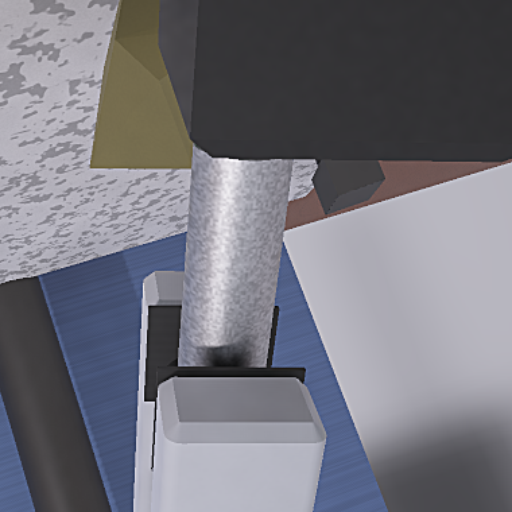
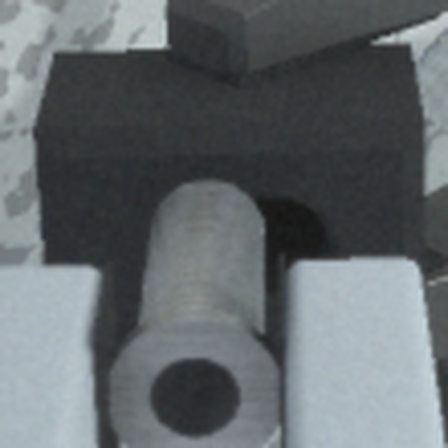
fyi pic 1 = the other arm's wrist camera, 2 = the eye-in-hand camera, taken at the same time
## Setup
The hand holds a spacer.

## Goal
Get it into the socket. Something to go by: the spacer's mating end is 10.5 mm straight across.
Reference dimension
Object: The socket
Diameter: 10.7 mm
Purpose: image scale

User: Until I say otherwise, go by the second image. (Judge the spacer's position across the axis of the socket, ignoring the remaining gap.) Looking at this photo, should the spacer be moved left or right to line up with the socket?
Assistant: It should be moved right.
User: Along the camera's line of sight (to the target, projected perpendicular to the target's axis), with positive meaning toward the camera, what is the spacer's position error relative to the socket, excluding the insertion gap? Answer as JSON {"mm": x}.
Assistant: {"mm": 4.0}
